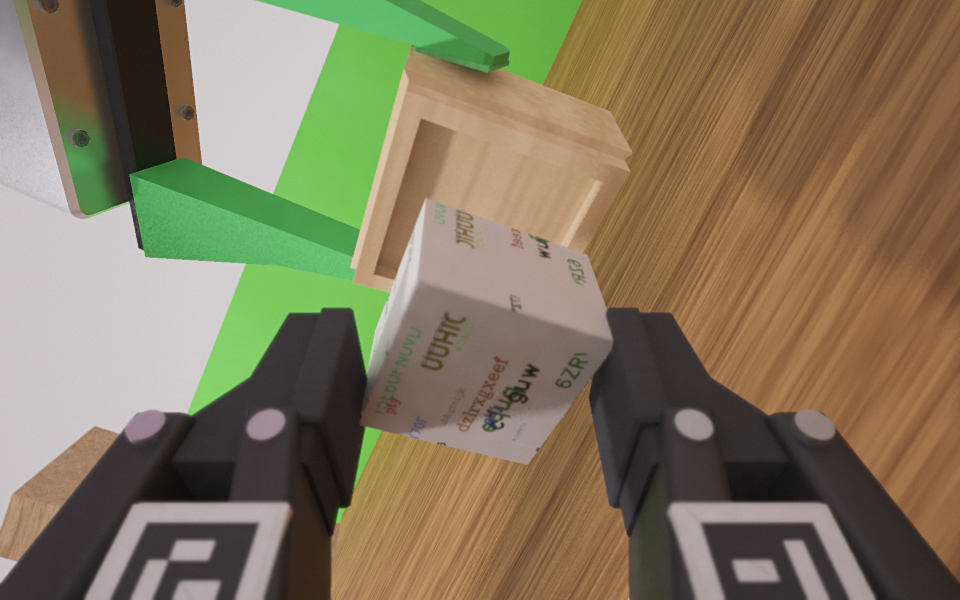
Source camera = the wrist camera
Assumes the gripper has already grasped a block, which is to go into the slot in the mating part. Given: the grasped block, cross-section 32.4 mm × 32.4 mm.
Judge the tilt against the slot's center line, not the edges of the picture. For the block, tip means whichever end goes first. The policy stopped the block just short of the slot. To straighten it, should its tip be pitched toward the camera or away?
Its tip should be pitched toward the camera.
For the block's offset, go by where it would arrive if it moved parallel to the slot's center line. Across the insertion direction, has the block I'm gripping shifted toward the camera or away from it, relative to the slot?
It has shifted away from the camera.
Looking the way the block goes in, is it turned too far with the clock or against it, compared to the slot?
With it
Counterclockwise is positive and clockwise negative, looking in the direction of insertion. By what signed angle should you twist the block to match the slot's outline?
+2.1°
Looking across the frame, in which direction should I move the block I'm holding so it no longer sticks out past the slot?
To the right.
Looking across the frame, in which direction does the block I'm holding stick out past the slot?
To the left.
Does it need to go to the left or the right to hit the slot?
right
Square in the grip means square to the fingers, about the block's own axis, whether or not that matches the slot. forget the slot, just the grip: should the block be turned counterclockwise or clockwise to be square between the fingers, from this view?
counterclockwise
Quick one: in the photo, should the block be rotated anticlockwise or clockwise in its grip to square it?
It should be rotated anticlockwise in its grip.
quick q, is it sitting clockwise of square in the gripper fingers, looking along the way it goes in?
yes
